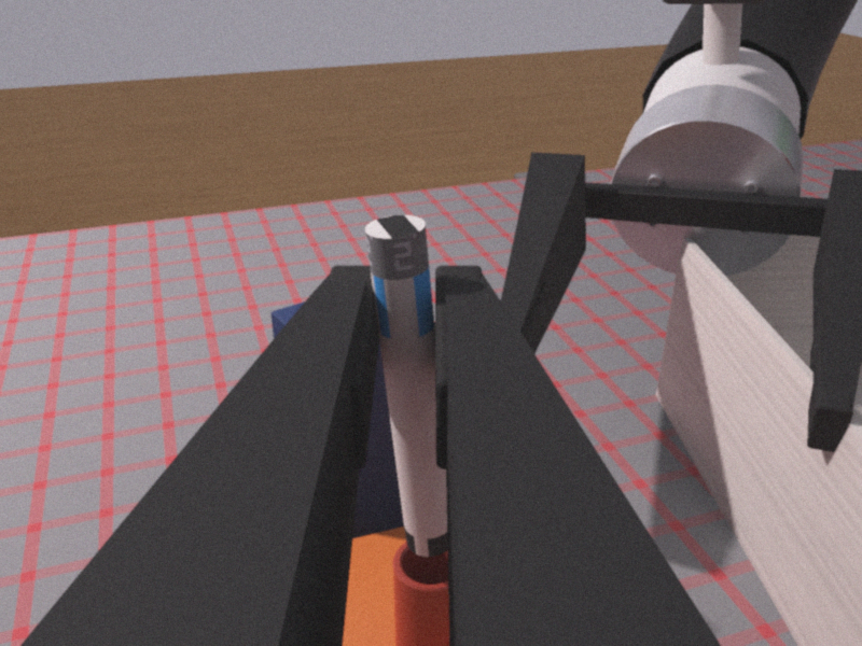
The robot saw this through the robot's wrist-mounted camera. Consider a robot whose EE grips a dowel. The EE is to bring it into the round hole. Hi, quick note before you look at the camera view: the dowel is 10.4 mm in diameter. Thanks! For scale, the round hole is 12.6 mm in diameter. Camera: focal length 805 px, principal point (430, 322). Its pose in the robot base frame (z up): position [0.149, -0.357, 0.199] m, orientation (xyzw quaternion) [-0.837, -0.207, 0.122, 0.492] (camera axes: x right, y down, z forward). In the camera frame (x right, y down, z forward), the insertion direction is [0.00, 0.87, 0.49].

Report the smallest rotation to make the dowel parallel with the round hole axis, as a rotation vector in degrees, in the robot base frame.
[-2, 4, 0]
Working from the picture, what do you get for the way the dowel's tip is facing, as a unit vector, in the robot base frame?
[0.08, 0.04, -1.00]
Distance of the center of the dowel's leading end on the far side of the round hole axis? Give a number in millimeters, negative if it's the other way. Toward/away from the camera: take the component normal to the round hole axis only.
-0.3
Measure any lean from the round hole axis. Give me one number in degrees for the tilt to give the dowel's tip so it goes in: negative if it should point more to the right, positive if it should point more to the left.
+5°
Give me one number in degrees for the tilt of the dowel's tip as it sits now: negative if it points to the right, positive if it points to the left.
-5°
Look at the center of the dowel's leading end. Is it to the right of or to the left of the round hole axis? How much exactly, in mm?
0.0 mm
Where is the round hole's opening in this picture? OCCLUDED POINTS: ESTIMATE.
(430, 560)
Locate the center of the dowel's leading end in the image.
(430, 538)
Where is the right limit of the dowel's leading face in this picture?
(454, 537)
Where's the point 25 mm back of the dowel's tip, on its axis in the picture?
(420, 445)
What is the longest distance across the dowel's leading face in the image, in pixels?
48
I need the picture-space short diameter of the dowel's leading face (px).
34
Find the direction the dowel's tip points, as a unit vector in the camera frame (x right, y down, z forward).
[0.08, 0.87, 0.48]
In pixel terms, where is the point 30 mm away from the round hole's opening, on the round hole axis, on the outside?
(430, 451)
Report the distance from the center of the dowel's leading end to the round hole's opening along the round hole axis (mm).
6.8
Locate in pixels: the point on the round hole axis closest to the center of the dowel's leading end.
(430, 537)
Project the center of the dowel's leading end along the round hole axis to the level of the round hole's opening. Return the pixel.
(430, 561)
